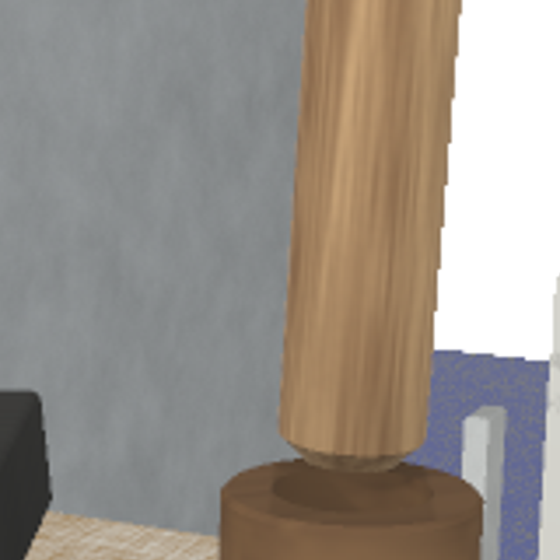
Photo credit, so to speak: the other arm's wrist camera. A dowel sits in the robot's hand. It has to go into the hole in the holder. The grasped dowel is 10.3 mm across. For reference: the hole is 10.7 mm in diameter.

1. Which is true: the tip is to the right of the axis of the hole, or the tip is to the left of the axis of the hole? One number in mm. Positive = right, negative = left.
-0.3

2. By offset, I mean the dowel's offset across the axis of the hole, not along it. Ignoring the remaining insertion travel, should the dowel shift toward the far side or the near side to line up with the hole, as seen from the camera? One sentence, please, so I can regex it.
It should shift toward the near side.

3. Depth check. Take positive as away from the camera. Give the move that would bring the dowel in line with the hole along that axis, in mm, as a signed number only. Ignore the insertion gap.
-7.1

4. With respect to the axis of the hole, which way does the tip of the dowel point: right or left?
left

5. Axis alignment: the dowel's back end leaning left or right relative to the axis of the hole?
right

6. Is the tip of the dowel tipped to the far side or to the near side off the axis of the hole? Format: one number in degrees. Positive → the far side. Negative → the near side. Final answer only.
3

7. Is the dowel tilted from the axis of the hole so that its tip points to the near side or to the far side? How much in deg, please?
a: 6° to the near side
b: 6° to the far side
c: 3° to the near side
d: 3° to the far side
d
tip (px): (350, 457)
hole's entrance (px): (352, 489)
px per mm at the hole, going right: 15.3

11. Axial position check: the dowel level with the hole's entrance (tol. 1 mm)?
yes
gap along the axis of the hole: 0.3 mm
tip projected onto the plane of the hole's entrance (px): (350, 461)
